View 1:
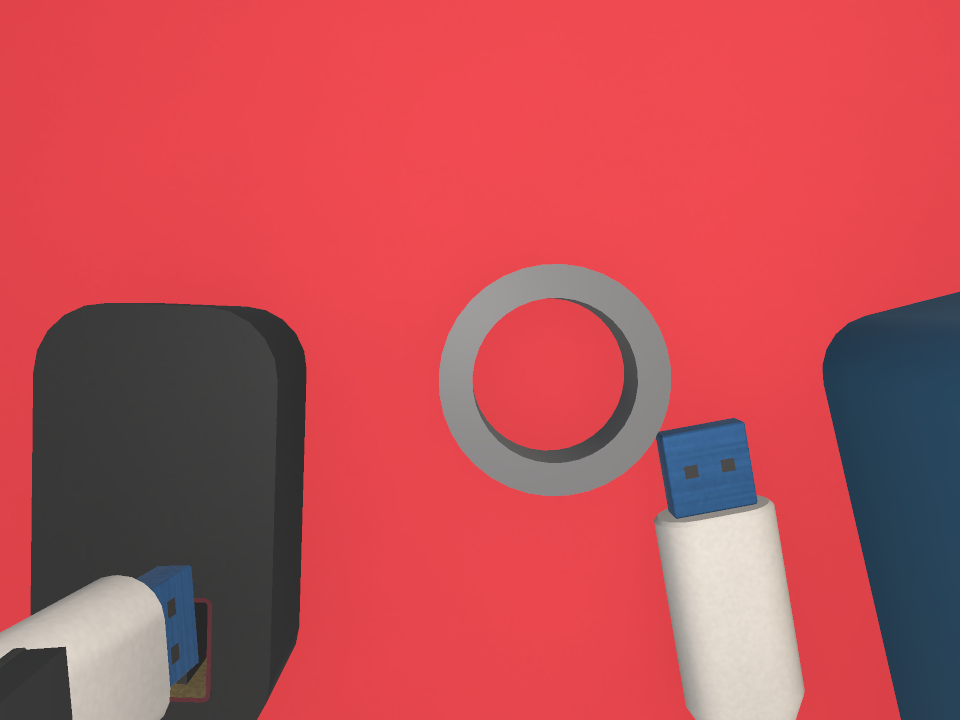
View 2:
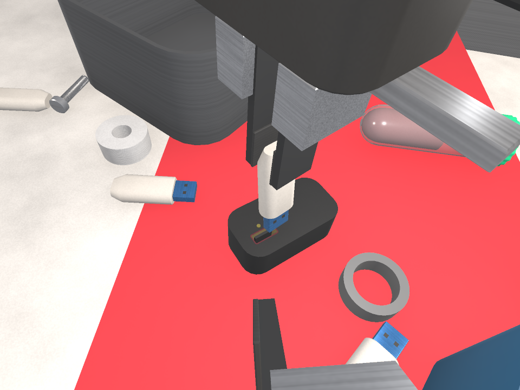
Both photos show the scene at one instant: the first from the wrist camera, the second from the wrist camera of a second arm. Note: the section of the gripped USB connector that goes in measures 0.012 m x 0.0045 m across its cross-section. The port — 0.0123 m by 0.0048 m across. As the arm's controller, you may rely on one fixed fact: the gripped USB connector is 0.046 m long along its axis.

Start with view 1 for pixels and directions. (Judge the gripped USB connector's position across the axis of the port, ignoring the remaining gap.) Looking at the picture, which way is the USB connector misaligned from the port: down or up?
Up
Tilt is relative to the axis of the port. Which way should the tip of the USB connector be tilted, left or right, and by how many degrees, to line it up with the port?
Left, 8 degrees
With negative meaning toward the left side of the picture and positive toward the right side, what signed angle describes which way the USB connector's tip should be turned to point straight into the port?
-8°
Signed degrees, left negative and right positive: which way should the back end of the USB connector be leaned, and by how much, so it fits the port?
+8°
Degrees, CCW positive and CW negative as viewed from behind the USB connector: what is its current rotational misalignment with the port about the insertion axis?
6°
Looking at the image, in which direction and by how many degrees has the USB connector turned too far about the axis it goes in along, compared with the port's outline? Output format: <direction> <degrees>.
counterclockwise 6
